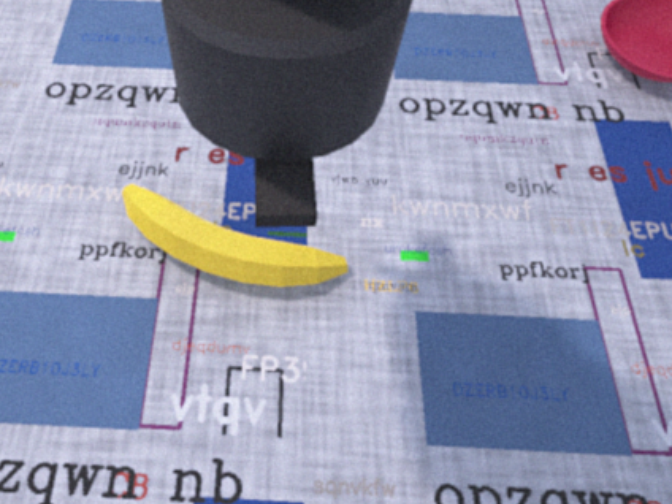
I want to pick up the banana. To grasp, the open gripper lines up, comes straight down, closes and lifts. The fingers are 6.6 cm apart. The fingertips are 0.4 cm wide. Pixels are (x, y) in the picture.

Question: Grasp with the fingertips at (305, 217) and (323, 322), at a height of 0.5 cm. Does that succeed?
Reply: Yes.
